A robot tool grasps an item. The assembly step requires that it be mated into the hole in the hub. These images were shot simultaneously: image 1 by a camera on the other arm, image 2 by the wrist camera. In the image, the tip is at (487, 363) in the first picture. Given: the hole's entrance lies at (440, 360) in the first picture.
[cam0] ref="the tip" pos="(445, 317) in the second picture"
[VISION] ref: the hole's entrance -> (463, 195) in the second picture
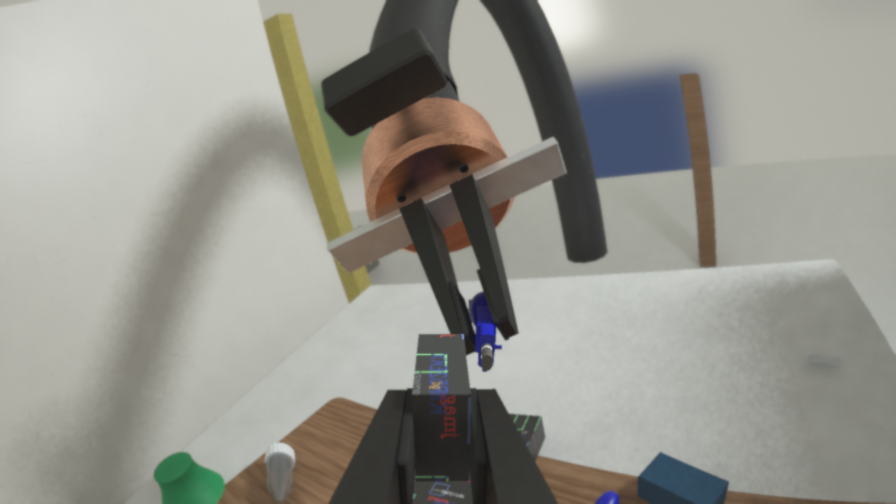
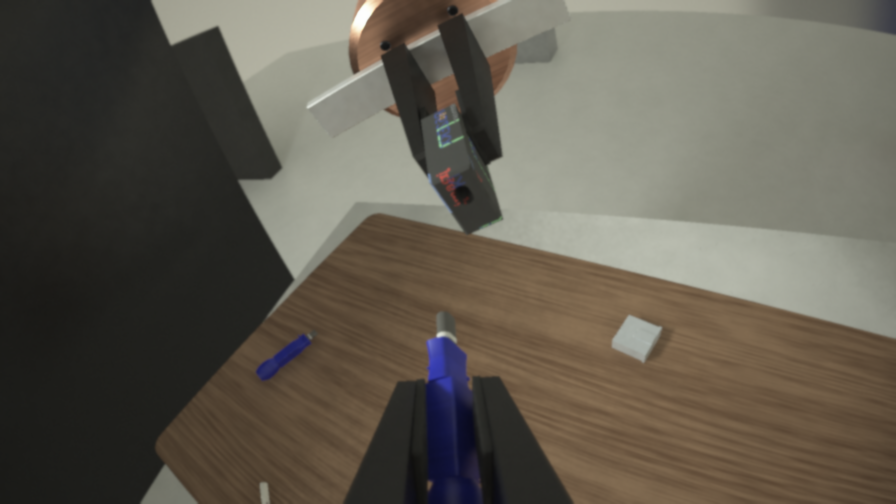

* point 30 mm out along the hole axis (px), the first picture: (440, 321)
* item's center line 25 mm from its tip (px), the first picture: (485, 335)
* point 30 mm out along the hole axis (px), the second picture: (481, 279)
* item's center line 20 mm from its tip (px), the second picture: (449, 386)
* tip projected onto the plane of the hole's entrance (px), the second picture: (436, 246)
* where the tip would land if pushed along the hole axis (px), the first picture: (495, 401)

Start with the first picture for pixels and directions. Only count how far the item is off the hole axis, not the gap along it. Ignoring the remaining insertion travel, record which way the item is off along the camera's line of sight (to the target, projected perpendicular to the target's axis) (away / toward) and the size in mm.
Away, 15.5 mm

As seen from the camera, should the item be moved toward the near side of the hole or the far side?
near

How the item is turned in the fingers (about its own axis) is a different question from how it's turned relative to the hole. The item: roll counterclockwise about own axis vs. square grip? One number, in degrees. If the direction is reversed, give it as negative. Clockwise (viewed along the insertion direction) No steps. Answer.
27

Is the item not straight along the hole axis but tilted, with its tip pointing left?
yes

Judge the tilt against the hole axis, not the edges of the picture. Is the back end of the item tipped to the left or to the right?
right
